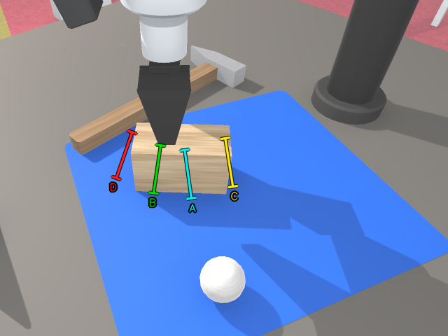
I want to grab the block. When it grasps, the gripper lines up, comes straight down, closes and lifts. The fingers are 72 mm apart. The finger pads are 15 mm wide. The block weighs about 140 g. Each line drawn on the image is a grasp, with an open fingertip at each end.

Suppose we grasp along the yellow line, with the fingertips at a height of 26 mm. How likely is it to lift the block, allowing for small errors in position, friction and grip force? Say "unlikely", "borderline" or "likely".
likely
